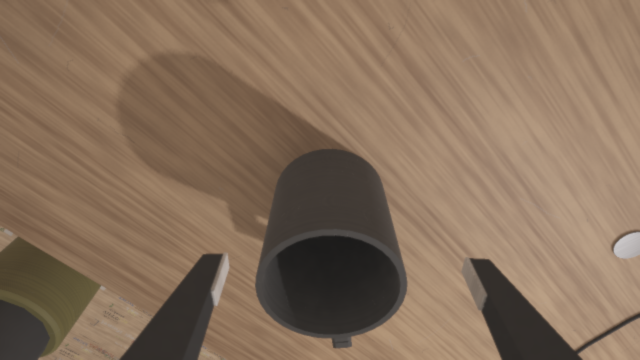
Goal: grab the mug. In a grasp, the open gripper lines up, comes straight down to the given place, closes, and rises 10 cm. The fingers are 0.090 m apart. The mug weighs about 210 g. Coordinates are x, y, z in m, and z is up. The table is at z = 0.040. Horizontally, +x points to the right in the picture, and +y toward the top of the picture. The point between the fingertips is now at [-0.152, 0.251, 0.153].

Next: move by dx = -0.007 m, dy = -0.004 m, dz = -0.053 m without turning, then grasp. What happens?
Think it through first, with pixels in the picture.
Open fingertips: [239, 194] and [414, 197]
Their height above the table: 0.060 m
Way in: clear.
The fingers overlap it by 0.025 m from their tips.
They meet a corner or a slope.
That's too steep for friction to hold.
Answer: It slips out as the fingers close.
